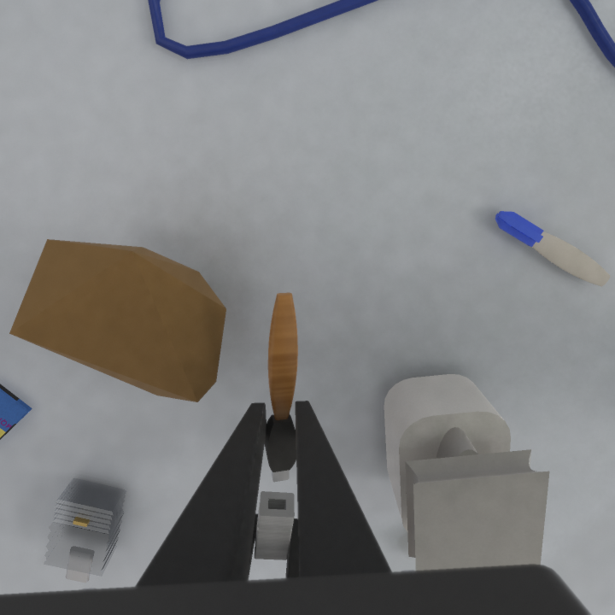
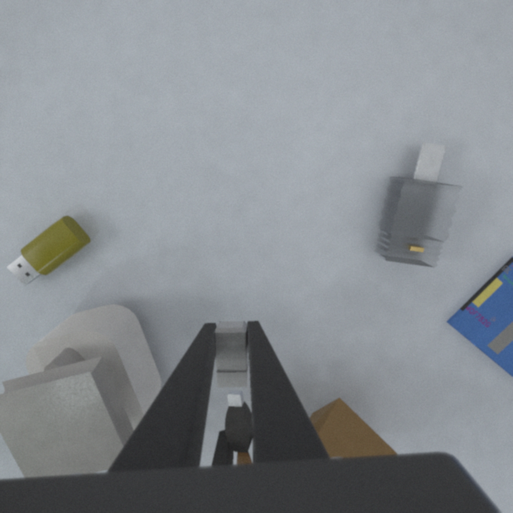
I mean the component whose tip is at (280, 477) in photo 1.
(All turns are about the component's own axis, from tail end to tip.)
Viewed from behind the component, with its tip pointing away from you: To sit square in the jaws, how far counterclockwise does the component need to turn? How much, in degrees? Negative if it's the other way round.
-11.1
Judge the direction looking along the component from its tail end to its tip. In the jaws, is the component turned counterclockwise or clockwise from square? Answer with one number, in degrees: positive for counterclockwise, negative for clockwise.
11.1
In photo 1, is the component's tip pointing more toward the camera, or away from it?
Away
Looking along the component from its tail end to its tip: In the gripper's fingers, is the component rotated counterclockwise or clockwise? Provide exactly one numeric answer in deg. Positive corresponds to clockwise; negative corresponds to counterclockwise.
-11.1
